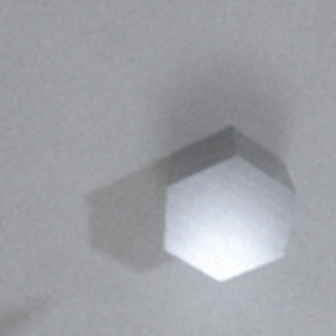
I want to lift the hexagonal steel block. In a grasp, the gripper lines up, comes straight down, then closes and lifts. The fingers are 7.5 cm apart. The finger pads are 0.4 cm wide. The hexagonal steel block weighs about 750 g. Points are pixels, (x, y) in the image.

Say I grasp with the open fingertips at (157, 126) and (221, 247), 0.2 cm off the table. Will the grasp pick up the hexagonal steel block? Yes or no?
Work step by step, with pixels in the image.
Way in: clear.
The fingers overlap it by 3.3 cm from their tips.
Width at the pads: 5.5 cm
Once gripped, the pads press on it head-on.
Weight: about 750 g
Center of mass: (225, 204), 1.5 cm horizontally from the middle of where it's gripped
The pads can hold that.
Answer: Yes
